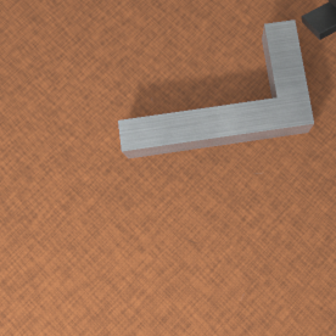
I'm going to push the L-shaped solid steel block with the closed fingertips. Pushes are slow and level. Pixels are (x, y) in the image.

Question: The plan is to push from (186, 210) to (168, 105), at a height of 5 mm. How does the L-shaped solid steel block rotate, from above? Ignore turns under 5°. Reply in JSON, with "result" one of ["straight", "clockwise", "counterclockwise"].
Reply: {"result": "clockwise"}

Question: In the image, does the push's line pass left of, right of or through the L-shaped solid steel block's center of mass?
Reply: Left of it

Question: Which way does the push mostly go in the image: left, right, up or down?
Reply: up
